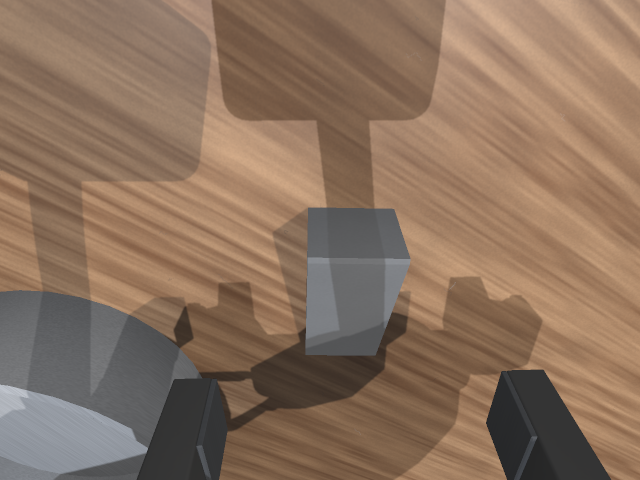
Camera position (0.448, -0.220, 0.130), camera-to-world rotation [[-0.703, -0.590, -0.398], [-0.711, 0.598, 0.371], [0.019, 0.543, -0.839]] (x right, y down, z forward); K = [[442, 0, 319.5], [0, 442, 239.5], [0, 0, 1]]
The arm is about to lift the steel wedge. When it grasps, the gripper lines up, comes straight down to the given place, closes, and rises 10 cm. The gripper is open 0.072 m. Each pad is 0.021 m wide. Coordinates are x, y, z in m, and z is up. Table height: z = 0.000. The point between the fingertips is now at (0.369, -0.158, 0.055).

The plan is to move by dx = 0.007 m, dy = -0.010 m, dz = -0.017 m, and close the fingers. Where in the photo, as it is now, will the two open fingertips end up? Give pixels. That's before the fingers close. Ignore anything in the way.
(236, 326) and (489, 320)

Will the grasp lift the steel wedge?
No.
